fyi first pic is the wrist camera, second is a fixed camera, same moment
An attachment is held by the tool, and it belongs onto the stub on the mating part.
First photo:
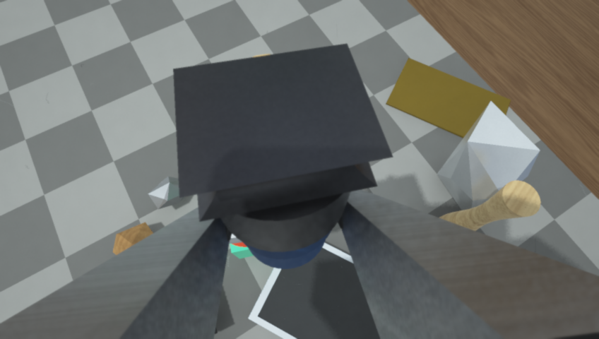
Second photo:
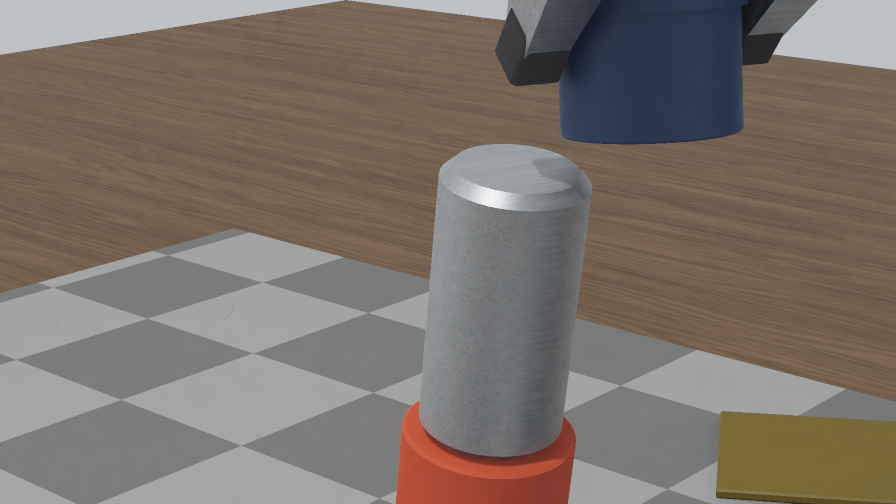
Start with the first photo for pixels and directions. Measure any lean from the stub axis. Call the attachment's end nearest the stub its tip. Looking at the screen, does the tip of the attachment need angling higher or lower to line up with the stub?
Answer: Higher
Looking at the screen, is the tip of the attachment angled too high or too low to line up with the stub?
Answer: Too low
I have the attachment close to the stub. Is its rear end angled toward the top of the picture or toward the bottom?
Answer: Top
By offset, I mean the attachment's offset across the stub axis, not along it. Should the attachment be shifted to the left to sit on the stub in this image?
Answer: Yes
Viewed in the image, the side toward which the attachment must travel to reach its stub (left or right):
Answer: Left
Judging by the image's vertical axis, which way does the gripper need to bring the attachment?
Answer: Up
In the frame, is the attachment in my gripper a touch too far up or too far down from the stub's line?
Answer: down
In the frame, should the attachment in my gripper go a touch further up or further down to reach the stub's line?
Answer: up
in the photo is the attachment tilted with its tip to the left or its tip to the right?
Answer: right
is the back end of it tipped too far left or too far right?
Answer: left
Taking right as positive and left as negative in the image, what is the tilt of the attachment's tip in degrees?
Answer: 3°
